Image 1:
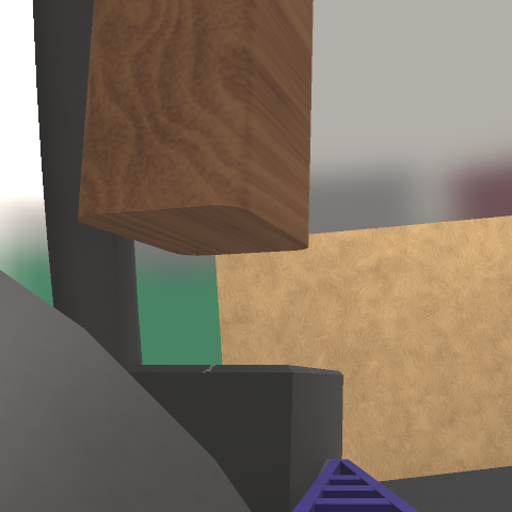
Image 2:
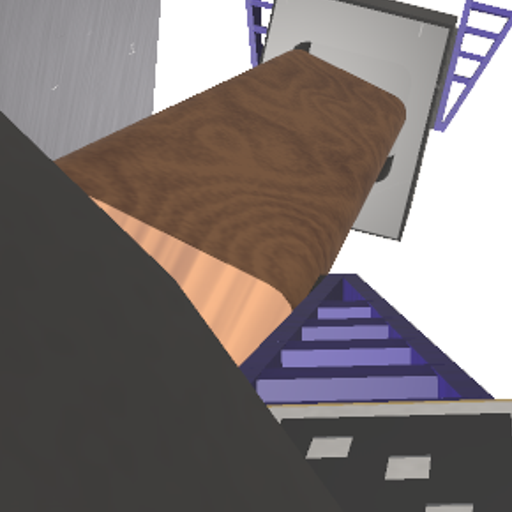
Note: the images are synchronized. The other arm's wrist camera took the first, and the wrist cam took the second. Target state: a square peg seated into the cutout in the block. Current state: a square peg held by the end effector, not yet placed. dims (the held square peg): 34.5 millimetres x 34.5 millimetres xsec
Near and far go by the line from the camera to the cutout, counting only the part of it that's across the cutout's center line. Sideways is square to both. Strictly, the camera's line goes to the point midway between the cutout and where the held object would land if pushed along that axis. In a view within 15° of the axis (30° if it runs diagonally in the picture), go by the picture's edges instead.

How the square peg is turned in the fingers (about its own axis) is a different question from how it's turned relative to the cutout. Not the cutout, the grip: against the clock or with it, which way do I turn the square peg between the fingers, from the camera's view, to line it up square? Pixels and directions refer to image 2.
against
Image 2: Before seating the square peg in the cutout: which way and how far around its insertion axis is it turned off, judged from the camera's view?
clockwise 13°
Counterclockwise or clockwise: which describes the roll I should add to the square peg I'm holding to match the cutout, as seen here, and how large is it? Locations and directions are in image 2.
Counterclockwise, 13°.
